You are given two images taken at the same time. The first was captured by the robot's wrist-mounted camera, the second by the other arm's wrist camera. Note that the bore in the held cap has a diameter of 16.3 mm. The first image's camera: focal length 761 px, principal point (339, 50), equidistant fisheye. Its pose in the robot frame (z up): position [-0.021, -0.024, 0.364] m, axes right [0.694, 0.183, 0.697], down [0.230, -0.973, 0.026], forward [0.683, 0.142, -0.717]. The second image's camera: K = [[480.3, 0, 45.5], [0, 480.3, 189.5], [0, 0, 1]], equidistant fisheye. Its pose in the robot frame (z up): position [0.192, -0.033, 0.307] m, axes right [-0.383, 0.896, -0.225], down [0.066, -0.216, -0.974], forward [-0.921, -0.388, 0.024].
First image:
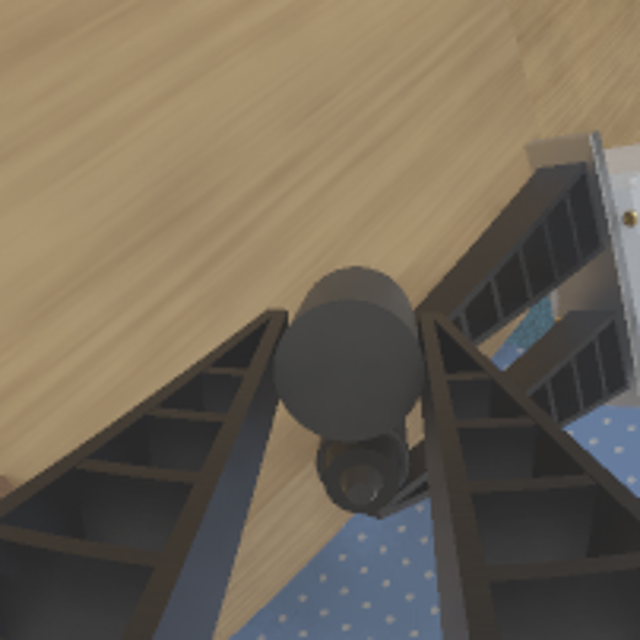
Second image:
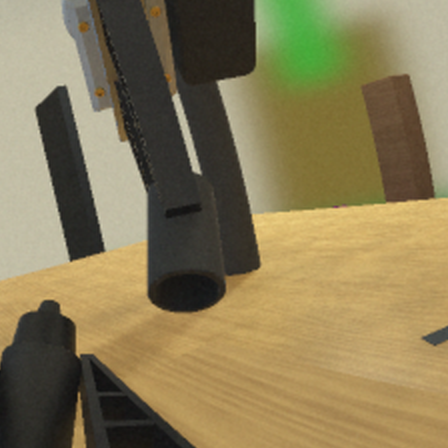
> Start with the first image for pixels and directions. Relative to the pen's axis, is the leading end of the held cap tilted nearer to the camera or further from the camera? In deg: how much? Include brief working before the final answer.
If it were straight, the held cap would be seen about 12° from end-on
It's seen about 12° from end-on
Its back end leans 12 - 12 = 0°
Answer: 0°
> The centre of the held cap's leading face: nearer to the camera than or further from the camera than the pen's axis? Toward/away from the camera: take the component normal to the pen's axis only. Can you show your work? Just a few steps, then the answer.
The first image: leading end at (356, 321), pen at (360, 494)
The second image: leading end at (186, 293), pen at (50, 304)
Let g be the gap along the axis, d the offset away from the first image's camera, and s the offset to the right in the first image
s ≈ -3.5 mm
In the first image it looks -30.1 mm out along the axis: 0.42 g + 0.91 d + 0.03 s = -30.1
In the second image it looks 7.1 mm out along the axis: 0.85 g - 0.21 d + 0.48 s = 7.1
Solving: g = 2.0 mm, d = -33.9 mm
Answer: Nearer
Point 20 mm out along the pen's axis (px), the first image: (357, 544)
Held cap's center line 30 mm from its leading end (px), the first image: (349, 365)
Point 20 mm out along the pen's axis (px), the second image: (59, 243)
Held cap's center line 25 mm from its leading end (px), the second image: (182, 217)
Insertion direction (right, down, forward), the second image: [-0.14, 0.70, -0.70]
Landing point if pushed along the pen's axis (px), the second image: (187, 300)
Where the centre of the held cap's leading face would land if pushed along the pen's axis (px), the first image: (356, 319)
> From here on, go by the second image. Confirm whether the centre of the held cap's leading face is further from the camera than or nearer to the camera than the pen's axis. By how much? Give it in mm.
Nearer, 4.9 mm
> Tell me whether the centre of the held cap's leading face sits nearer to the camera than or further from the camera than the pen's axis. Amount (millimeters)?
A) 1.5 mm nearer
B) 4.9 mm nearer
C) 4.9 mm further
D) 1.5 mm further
B
